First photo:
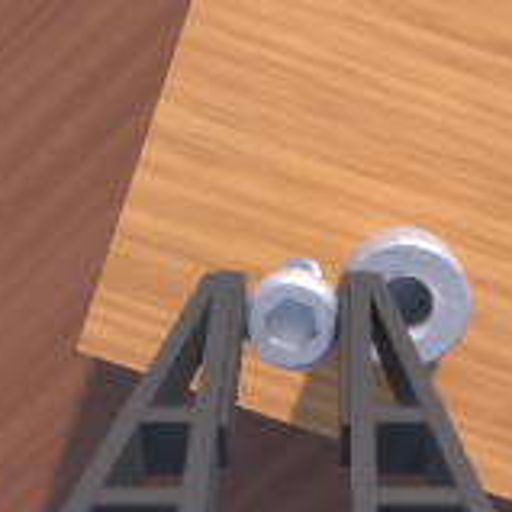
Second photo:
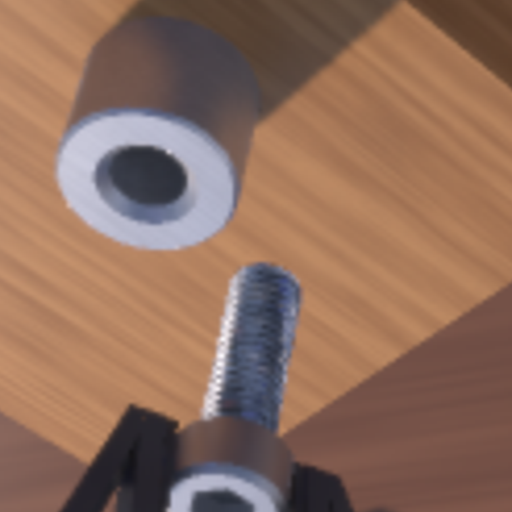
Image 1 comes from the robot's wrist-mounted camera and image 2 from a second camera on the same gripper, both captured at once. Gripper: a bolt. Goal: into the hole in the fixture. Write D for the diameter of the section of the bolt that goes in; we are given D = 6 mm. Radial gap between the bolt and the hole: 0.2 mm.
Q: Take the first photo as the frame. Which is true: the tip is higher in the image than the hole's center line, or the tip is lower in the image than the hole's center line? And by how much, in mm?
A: 3 mm higher

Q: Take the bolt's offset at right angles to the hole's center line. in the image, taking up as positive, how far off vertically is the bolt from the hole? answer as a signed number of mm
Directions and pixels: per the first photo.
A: +3 mm

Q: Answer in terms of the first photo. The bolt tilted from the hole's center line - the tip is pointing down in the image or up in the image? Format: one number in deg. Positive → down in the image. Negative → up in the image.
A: 0

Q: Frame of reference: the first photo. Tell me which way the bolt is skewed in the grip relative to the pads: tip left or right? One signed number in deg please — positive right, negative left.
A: 0
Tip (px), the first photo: [299, 282]
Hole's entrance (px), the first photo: [405, 305]
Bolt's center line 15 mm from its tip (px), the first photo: [294, 308]
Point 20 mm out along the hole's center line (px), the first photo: [414, 343]
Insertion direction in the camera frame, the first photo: [0.00, -0.19, 0.98]
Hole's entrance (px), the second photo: [146, 184]
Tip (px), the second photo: [267, 287]
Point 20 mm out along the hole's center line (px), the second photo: [95, 368]
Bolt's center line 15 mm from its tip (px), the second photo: [239, 425]
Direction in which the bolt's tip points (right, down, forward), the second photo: [0.13, -0.77, 0.62]
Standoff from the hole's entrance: 3 mm
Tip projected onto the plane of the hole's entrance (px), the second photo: [272, 261]
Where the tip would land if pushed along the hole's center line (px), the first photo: [299, 278]
